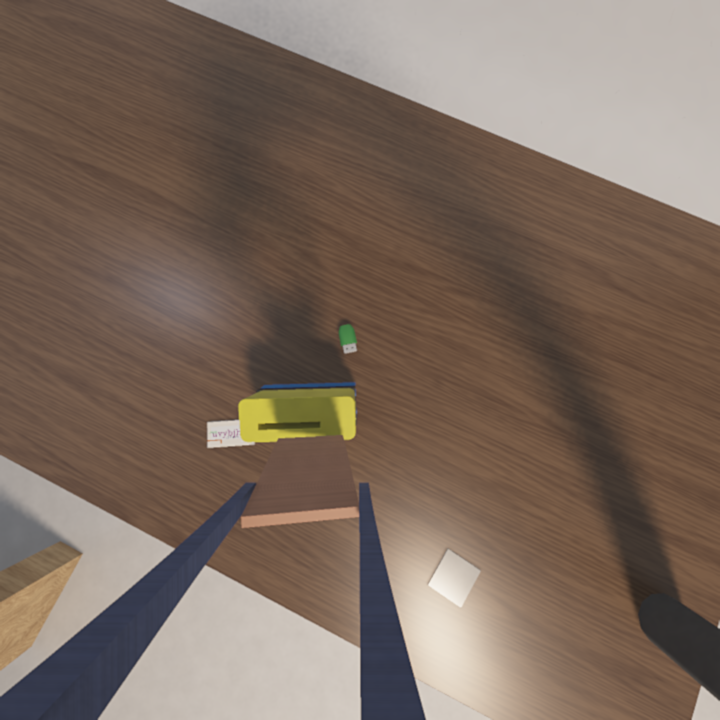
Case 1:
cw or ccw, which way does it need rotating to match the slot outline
ccw
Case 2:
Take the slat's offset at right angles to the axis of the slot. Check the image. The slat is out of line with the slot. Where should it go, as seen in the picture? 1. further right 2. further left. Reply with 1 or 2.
2
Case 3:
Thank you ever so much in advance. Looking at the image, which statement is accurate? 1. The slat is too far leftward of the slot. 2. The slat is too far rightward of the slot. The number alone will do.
2
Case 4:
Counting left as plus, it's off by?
-20.5 mm
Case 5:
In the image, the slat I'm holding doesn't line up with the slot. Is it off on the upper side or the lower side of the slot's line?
lower
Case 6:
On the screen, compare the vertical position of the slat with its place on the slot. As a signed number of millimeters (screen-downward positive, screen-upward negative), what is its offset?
+9.6 mm
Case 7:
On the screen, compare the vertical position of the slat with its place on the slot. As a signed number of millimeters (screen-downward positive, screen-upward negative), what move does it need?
-9.6 mm
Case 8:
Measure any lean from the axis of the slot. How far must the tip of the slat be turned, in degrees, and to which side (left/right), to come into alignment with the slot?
8 degrees, right
